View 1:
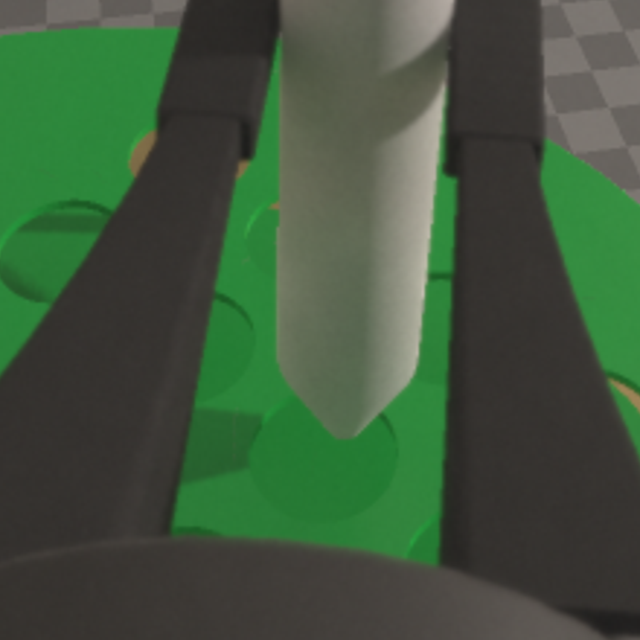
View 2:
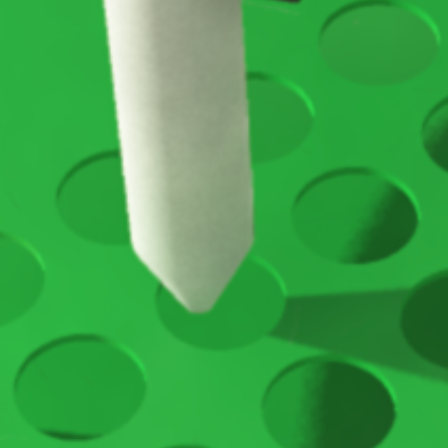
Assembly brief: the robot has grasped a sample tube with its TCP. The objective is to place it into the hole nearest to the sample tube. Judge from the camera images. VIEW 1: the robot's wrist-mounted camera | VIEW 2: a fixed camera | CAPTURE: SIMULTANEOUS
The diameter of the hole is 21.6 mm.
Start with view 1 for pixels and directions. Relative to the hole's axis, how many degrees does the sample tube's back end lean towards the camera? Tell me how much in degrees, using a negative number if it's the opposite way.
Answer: +1
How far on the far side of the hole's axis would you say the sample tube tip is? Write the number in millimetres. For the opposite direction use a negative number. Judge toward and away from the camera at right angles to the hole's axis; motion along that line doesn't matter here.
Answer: +2.9
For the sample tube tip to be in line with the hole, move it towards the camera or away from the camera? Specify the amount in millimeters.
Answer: Towards, 2.9 mm
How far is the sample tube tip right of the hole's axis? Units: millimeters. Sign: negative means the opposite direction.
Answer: +2.8
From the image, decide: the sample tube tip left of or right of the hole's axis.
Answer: Right
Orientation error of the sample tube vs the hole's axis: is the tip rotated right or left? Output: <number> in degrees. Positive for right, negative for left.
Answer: -1
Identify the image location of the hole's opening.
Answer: x=323, y=452
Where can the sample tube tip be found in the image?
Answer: x=344, y=424
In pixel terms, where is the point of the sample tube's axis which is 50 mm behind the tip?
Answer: x=356, y=189
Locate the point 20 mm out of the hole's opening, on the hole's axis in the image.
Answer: x=325, y=365
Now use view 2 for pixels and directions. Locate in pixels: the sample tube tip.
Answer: x=199, y=301
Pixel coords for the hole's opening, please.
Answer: x=220, y=298
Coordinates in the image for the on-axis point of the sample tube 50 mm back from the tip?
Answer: x=181, y=92
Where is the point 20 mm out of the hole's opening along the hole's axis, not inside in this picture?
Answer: x=215, y=222
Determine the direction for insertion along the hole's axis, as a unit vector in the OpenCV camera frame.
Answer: [0.04, 0.61, 0.79]
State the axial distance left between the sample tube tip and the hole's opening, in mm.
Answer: 2.3 mm
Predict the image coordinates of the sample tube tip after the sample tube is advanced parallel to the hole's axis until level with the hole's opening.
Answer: x=199, y=309
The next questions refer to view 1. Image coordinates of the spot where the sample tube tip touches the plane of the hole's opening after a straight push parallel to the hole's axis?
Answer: x=343, y=434
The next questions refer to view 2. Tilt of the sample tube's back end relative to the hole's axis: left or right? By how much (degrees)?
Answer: 0°
